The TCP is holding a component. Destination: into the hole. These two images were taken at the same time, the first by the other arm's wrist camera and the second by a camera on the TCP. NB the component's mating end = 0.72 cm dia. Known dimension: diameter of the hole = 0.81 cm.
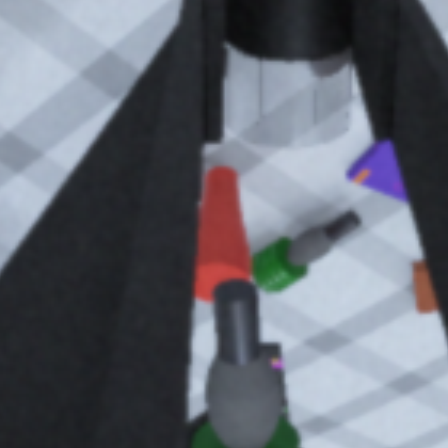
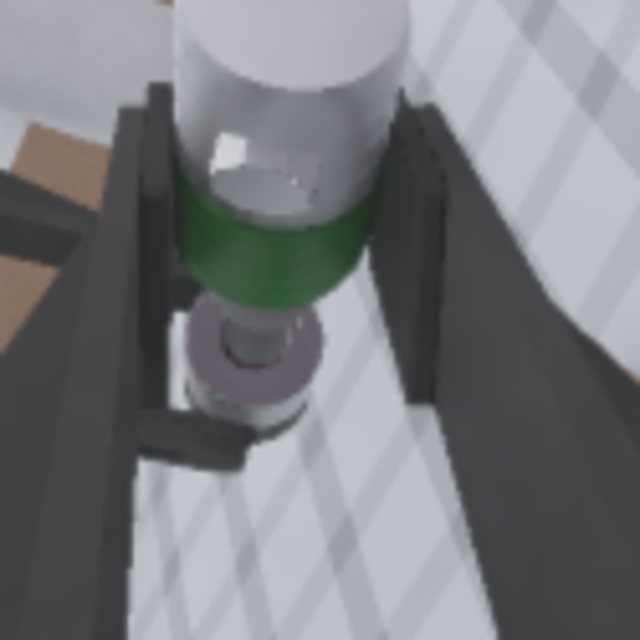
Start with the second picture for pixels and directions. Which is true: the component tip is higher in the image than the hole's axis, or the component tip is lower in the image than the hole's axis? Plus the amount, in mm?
Lower, 8 mm
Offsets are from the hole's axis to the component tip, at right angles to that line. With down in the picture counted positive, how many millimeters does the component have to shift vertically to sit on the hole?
-8 mm
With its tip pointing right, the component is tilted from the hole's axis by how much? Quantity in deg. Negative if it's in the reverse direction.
0
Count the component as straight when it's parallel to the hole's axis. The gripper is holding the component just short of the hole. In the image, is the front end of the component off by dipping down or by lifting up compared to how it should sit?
down
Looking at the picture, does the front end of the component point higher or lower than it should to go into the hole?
lower
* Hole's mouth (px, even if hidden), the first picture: (287, 123)
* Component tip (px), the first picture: (234, 289)
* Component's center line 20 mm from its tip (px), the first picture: (242, 388)
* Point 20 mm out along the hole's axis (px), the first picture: (285, 243)
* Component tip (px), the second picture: (257, 334)
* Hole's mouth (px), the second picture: (254, 339)
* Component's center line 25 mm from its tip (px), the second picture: (267, 245)
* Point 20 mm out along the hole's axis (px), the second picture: (261, 292)
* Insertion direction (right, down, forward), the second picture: [0.00, 0.50, 0.87]
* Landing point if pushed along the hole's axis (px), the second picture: (248, 396)
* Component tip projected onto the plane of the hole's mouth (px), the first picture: (234, 121)
